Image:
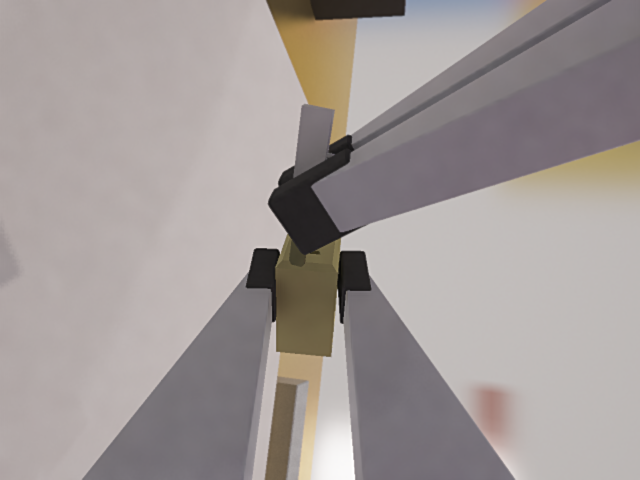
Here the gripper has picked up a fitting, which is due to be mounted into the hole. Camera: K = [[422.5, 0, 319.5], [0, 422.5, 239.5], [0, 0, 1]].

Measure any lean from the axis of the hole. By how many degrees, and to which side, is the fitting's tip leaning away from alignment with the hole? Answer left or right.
5 degrees, left
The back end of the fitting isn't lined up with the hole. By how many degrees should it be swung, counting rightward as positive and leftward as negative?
-5°
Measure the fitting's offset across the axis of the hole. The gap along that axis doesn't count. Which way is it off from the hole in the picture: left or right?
Left
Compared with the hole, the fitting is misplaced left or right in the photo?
Left
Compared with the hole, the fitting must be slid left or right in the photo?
Right
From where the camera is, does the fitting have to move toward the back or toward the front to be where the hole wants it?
back
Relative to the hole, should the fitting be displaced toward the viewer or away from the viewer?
Away from the viewer
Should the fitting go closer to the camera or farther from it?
Farther
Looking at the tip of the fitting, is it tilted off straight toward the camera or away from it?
Away
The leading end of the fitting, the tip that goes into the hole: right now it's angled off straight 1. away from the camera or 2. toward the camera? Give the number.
1
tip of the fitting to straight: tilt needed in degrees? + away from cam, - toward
-2°
